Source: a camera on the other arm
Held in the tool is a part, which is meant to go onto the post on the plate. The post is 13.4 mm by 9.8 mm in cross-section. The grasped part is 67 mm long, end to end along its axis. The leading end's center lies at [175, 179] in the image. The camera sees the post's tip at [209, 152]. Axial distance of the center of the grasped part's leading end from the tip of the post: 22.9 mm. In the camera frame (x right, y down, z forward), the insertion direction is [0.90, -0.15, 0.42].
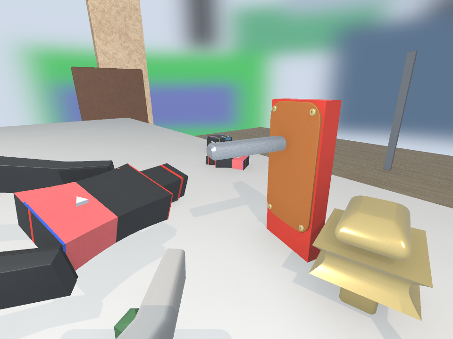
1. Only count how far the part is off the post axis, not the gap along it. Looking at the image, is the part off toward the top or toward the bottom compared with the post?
It's off toward the bottom of the image.
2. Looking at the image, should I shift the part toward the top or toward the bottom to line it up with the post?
Shift it toward the top of the image.
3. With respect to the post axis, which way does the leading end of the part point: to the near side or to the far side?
far side
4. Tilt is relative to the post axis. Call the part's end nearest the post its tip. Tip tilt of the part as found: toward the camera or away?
As found, the tip is tilted 31.0° away from the camera.
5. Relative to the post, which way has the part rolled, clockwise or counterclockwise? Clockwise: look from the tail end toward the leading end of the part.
clockwise
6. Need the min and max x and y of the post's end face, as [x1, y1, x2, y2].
[206, 147, 212, 157]
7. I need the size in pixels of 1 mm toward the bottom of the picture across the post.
1.6
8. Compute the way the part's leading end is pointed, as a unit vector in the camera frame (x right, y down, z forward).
[0.53, -0.25, 0.81]
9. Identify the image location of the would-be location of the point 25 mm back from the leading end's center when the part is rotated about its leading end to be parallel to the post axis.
[129, 187]
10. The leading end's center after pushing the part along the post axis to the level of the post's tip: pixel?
[211, 173]
